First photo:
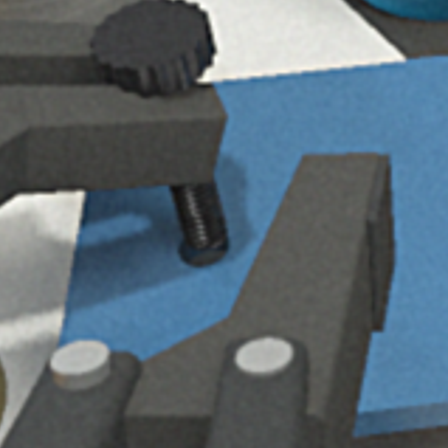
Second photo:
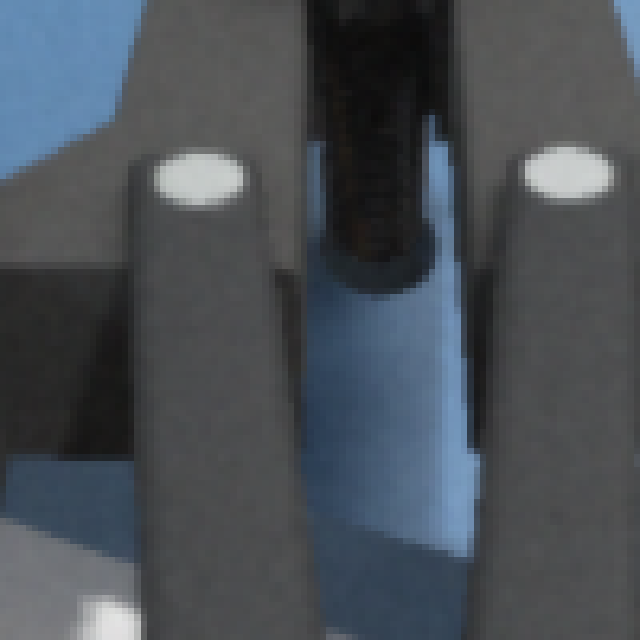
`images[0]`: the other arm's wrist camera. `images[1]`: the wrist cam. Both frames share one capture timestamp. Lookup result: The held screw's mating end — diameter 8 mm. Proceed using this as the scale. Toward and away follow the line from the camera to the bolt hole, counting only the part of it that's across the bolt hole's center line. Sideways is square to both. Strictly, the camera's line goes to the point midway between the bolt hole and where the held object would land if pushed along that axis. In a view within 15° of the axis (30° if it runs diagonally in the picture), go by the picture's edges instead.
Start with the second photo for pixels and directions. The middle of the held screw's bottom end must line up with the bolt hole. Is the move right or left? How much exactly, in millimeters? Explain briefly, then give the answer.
Tip at (374, 221), bolt hole at (379, 245)
Gap along the axis ≈ 2.0 mm
Pushed straight in, it lands at (372, 234)
Its miss has a component of 8.1 px left
Scale that way ≈ 12.96 px/mm
Offset = 8.1 / 12.96 = 0.6 mm
Answer: Right, 0.6 mm
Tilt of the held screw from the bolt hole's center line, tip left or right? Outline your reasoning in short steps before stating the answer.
Tip at (374, 221)
20 mm back along its center line: (373, 76)
If it were straight, that would be at (394, 76)
The difference has a component of 20.7 px left
At about 14.3 px/mm, that's 20.7 / 14.3 = 1.4 mm
Its rear end leans asin(1.4 / 20) = 4° that way, so its tip points right
Answer: Right
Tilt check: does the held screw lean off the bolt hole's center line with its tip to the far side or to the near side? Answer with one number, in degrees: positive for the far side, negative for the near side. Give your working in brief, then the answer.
If it were straight, the held screw would be seen about 31° from end-on
It's seen about 31° from end-on
Its rear end leans 31 - 31 = 0°
Answer: 0
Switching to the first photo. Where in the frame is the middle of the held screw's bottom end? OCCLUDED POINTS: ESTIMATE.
(206, 235)
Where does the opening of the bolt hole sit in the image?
(204, 247)
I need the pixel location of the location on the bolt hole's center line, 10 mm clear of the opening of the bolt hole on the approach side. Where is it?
(193, 209)
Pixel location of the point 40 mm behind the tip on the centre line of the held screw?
(158, 59)
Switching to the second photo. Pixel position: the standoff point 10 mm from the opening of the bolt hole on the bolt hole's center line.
(389, 177)
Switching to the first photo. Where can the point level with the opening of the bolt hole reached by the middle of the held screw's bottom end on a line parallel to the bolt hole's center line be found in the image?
(208, 243)
